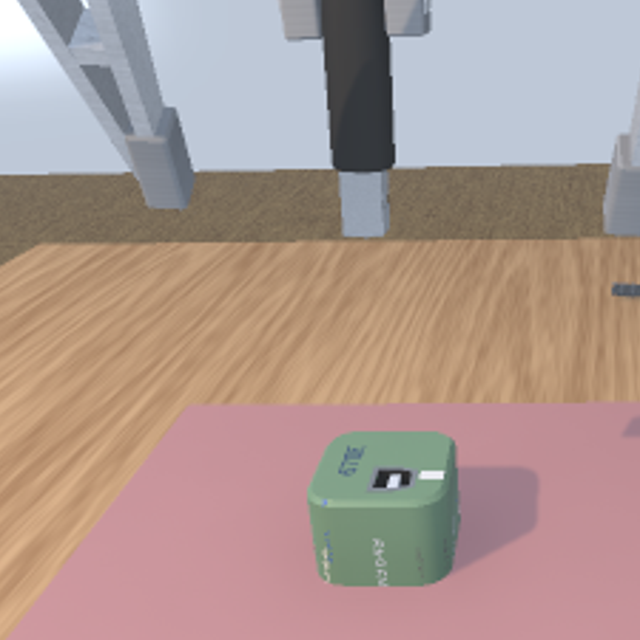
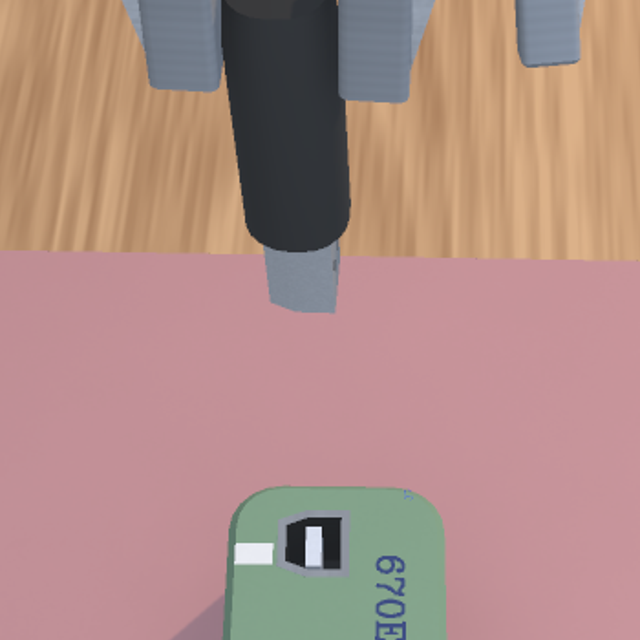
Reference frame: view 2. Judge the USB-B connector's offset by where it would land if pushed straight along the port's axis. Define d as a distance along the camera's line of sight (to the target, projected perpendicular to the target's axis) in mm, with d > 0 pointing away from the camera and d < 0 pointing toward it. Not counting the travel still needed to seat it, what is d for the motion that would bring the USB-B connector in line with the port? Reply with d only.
-1.6
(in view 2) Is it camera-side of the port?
No.
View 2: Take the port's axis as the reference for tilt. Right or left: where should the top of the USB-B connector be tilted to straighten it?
right
